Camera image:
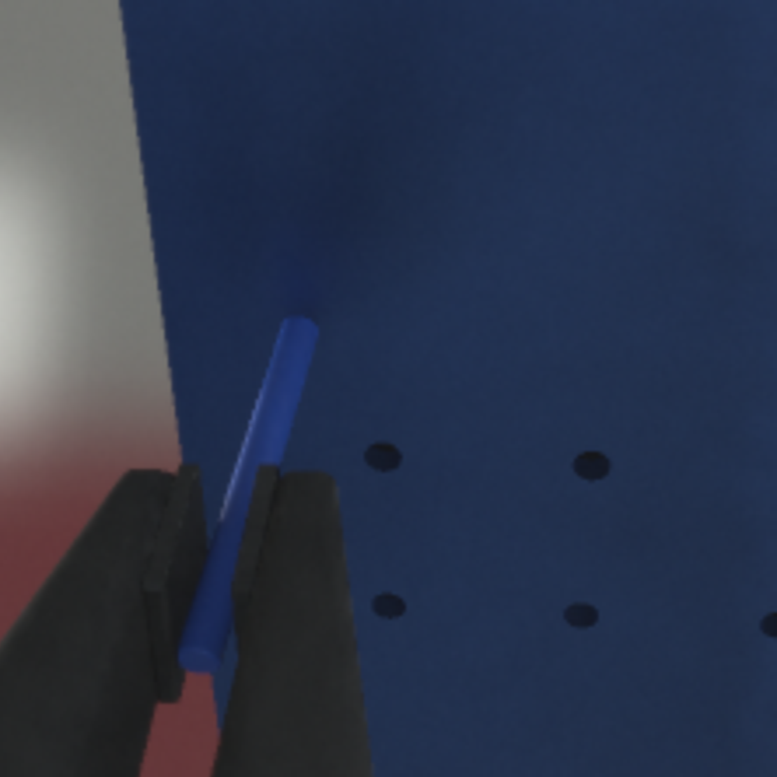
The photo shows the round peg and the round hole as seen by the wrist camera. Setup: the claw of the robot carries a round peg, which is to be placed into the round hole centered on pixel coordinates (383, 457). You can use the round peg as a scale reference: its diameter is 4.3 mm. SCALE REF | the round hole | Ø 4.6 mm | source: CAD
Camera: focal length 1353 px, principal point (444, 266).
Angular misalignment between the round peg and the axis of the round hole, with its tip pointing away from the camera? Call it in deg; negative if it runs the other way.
-12
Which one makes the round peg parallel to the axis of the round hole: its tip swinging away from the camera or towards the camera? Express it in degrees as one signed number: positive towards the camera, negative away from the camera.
-12
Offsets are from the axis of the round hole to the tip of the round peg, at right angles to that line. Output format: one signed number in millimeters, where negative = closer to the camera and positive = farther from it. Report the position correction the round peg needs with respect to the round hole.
17
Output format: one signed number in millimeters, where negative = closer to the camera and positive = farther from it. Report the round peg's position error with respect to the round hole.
-17
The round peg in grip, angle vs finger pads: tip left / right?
right
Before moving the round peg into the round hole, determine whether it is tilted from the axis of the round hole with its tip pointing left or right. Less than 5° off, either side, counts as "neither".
neither
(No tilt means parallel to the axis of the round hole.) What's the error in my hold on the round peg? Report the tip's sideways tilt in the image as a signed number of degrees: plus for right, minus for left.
2°
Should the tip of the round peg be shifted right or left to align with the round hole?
right
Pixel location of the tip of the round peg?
(301, 328)
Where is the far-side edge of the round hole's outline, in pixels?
(379, 471)
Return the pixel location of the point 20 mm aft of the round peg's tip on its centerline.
(258, 464)
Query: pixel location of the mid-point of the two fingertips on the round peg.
(234, 517)
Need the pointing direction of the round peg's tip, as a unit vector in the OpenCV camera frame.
[0.14, -0.67, 0.73]
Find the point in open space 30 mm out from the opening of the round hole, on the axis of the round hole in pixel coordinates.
(351, 645)
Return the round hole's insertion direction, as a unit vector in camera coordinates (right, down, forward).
[0.07, -0.53, 0.85]
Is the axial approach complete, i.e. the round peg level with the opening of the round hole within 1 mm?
yes
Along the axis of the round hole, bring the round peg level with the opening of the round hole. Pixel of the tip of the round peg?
(301, 325)
